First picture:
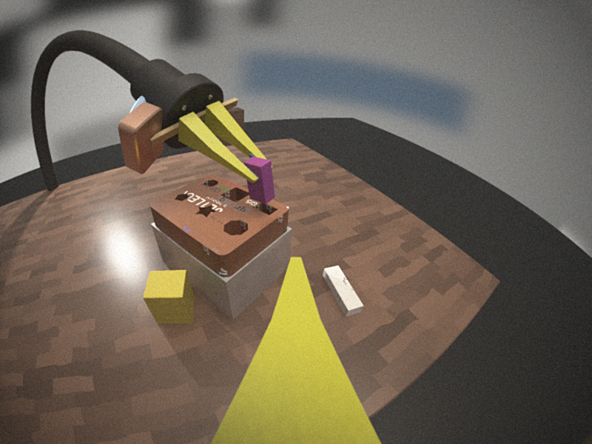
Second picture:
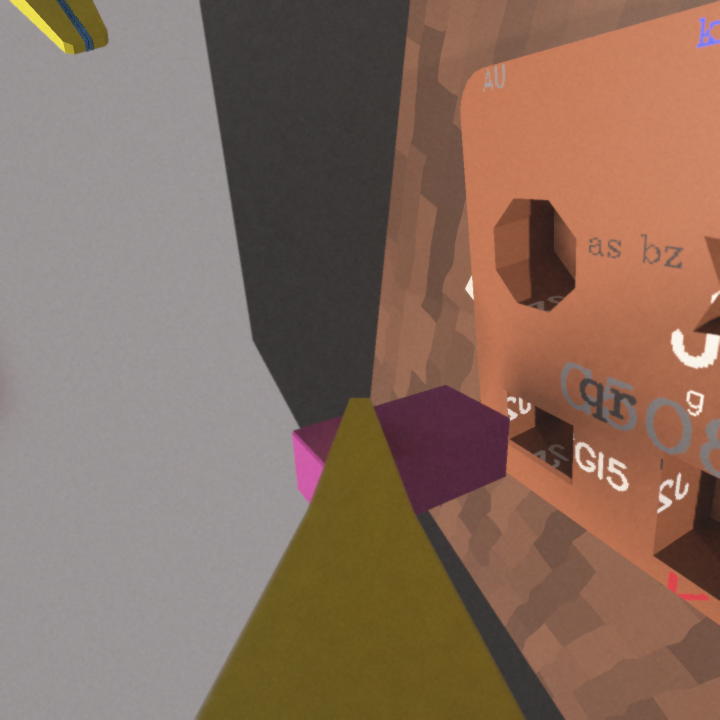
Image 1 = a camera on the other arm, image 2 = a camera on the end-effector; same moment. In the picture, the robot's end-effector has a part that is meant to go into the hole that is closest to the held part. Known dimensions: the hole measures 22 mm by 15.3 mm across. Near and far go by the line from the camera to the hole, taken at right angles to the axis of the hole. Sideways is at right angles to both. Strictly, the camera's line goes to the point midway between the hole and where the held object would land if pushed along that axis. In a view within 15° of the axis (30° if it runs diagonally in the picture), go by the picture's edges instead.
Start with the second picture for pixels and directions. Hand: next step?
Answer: Swing the part's tail end 3.4 degrees toward the bottom of the picture and 7.6 degrees away from the viewer, pivoting on its tip. Move the part 7.5 mm toward the bottom of the picture and 4.0 mm away from the viewer. Then push it straight in.
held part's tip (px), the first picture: [262, 198]
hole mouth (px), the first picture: [265, 207]
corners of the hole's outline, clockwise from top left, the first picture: [253, 207], [262, 201], [278, 208], [269, 214]
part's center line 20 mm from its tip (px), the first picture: [260, 181]
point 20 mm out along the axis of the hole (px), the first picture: [266, 191]
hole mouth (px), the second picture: [535, 434]
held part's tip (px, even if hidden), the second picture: [475, 427]
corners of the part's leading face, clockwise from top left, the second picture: [448, 386], [509, 418], [505, 473], [447, 435]
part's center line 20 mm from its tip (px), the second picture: [406, 452]
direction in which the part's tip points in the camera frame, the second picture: [0.87, -0.21, 0.45]
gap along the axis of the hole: 16.5 mm
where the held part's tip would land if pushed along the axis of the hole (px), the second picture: [528, 403]
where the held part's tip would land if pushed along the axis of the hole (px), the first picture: [262, 211]
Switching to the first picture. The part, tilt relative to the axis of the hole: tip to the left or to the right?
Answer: right
